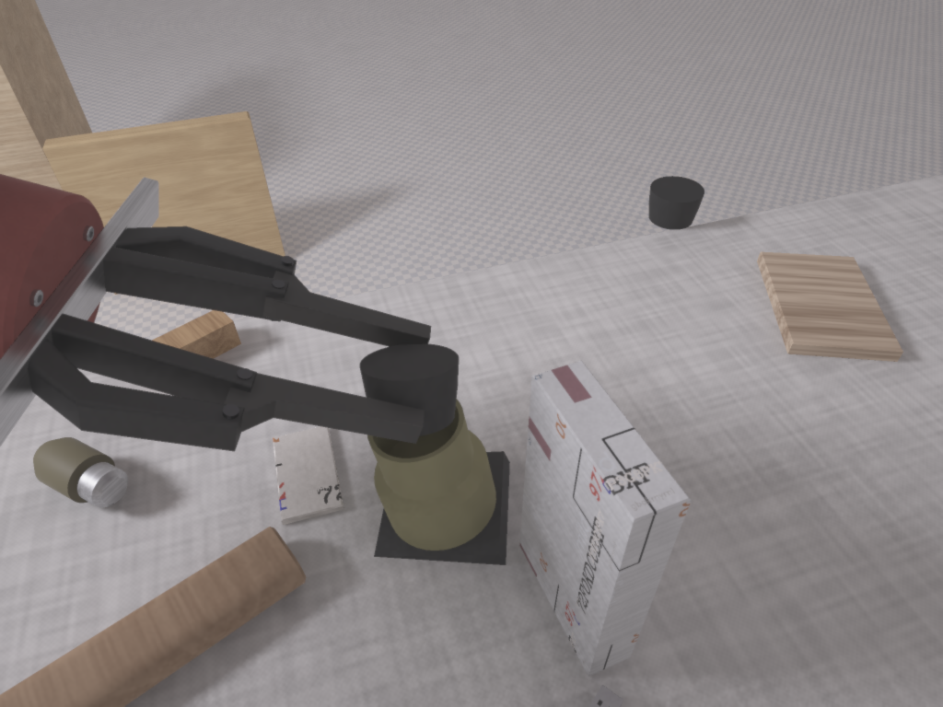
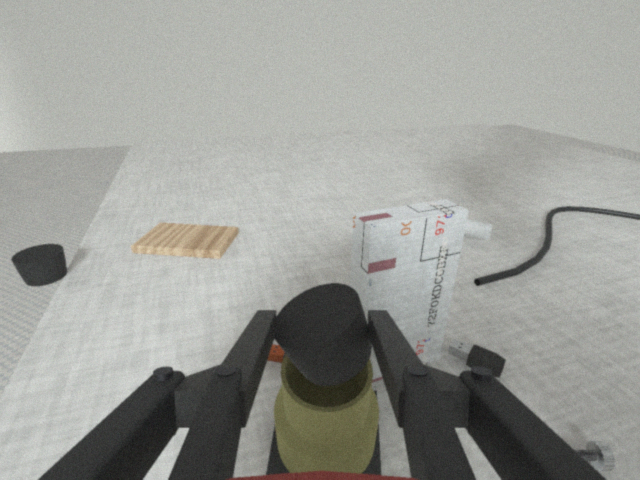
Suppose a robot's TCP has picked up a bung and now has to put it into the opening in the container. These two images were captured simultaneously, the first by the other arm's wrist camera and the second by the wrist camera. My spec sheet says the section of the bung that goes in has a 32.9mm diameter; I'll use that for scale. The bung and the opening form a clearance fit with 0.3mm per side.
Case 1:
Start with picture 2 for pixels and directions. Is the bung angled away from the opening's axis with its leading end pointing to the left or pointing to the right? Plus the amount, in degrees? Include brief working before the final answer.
Leading end at [336, 354]
20 mm back along its center line: [317, 317]
If it were straight, that would be at [337, 319]
The difference has a component of 20.0 px to the left
At about 2.71 px/mm, that's 20.0 / 2.71 = 7.4 mm
Its back end leans asin(7.4 / 20) = 22° that way, so its leading end points to the right
=> right, 22°

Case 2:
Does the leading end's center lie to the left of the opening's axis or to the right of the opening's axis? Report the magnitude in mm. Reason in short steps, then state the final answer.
Leading end at [336, 354], opening at [326, 368]
Gap along the axis ≈ 7.1 mm
Pushed straight in, it lands at [335, 365]
Its miss has a component of 9.0 px to the right
Scale that way ≈ 2.47 px/mm
Offset = 9.0 / 2.47 = 3.6 mm
=> right, 3.6 mm

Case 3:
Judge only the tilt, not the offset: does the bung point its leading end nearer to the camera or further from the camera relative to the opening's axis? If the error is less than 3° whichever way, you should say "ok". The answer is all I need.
nearer

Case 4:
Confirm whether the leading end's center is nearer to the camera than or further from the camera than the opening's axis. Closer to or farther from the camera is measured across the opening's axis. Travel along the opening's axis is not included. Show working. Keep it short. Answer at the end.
Picture 2: leading end at [336, 354], opening at [326, 368]
Picture 1: leading end at [414, 417], opening at [415, 422]
Let g be the gap along the axis, d the offset away from picture 2's camera, and s the offset to the right in picture 2
s ≈ 3.6 mm
In picture 2 it looks 5.5 mm out along the axis: 0.59 g + 0.81 d - 0.02 s = 5.5
In picture 1 it looks 2.0 mm out along the axis: 0.69 g - 0.25 d - 0.68 s = 2.0
Solving: g = 7.1 mm, d = 1.7 mm
=> further

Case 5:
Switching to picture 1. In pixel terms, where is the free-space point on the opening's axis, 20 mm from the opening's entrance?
[402, 385]

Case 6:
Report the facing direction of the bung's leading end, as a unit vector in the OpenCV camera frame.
[0.05, 0.93, 0.37]

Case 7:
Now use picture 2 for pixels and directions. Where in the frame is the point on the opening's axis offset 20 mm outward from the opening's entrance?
[327, 335]

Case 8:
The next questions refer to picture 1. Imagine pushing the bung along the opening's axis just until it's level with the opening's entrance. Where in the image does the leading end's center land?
[418, 429]

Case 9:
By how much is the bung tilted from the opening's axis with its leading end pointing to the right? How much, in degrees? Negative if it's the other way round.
-13

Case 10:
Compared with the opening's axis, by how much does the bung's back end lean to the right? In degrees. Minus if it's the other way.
13

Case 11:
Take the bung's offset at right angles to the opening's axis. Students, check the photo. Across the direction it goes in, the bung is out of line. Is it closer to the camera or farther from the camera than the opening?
Closer

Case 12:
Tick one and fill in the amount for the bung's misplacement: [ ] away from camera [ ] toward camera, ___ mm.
Toward camera, 4.0 mm
